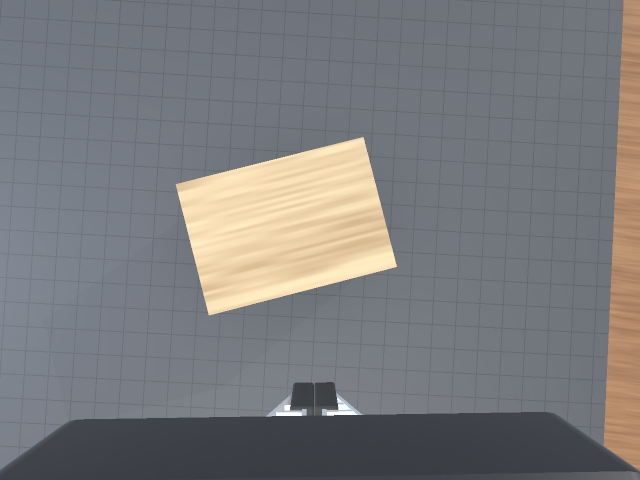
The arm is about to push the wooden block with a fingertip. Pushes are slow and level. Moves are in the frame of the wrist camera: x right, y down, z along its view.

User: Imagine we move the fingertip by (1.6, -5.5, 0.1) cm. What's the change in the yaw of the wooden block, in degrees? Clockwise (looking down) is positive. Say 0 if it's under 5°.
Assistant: -20

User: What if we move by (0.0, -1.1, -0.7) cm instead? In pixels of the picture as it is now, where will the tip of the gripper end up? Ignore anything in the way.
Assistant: (313, 369)

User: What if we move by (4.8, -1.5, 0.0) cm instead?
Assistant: (436, 352)
